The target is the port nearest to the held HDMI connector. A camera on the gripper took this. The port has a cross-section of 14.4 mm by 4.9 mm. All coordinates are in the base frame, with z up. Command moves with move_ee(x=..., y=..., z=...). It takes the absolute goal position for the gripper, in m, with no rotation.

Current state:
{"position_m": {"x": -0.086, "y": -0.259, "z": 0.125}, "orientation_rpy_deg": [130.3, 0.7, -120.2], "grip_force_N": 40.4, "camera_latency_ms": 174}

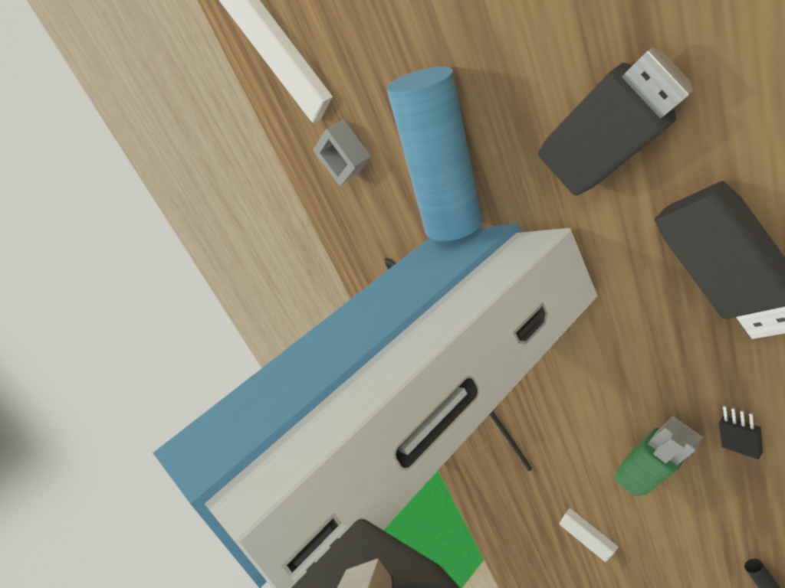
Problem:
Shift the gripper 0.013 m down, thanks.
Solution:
move_ee(x=-0.086, y=-0.259, z=0.112)
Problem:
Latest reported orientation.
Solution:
[130.3, 0.7, -120.2]
